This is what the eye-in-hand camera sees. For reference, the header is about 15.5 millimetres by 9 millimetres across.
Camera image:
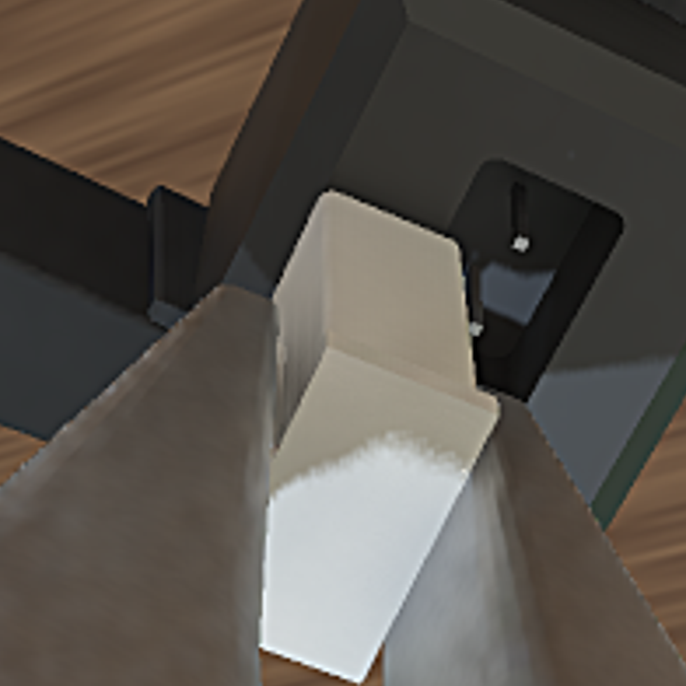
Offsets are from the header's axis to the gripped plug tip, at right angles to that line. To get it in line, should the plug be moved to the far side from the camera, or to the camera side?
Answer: To the camera side, 1.5 mm.
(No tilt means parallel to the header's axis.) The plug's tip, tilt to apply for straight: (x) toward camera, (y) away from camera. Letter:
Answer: x
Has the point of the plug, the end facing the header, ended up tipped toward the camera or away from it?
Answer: Away from it
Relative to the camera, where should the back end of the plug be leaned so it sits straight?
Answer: Away from the camera
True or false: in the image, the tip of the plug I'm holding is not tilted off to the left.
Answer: False
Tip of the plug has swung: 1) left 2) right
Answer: 1
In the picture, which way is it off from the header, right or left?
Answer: left
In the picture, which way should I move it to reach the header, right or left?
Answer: right
